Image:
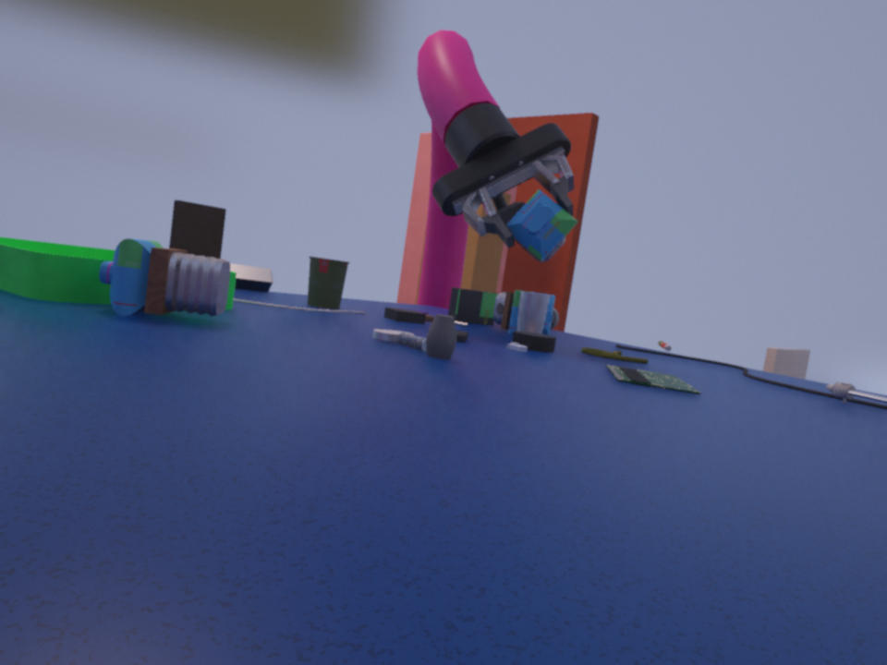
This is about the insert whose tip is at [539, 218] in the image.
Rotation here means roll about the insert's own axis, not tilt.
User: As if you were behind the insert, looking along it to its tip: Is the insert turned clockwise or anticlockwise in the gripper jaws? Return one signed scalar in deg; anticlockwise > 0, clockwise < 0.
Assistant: -19
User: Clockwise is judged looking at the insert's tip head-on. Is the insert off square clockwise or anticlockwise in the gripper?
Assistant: Anticlockwise
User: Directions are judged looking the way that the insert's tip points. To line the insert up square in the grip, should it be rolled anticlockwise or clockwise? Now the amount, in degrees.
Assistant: Anticlockwise, 19°
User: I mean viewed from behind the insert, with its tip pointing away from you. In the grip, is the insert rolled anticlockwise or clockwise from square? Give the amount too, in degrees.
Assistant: Clockwise, 19°
